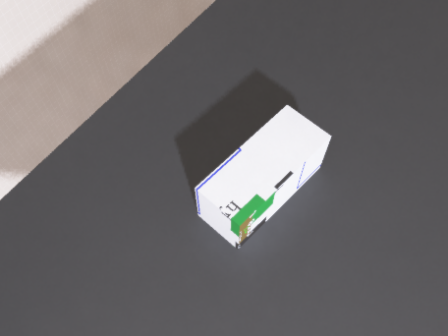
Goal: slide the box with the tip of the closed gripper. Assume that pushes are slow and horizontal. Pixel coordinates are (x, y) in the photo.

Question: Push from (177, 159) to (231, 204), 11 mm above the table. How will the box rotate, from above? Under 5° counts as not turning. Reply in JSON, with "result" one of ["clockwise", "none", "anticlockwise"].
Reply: {"result": "anticlockwise"}
